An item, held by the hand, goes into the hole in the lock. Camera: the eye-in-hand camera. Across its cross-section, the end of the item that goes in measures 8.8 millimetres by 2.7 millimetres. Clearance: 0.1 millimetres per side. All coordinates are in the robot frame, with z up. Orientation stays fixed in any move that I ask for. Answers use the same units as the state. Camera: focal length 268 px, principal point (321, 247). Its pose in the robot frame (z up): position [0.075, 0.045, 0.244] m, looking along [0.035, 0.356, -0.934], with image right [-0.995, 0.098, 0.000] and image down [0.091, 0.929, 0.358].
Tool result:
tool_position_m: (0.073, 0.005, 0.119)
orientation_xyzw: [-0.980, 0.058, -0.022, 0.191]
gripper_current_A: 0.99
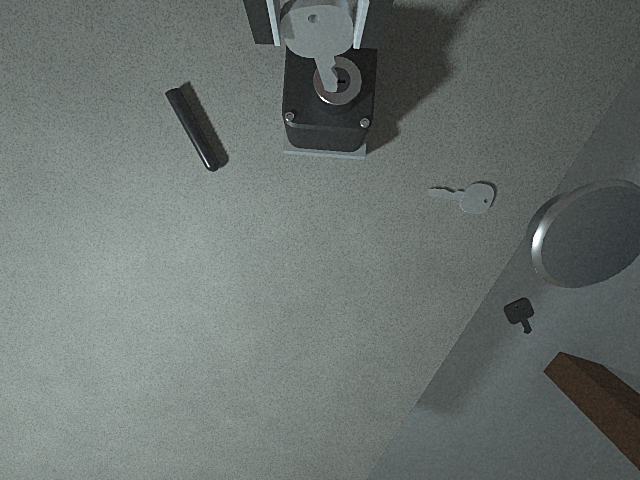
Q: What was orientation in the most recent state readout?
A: [-0.980, 0.058, -0.022, 0.191]
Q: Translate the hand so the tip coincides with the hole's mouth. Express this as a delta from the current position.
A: (-0.003, -0.006, -0.010)
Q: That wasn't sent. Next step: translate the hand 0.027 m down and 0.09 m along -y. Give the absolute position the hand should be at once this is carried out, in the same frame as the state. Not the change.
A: (0.073, -0.085, 0.092)
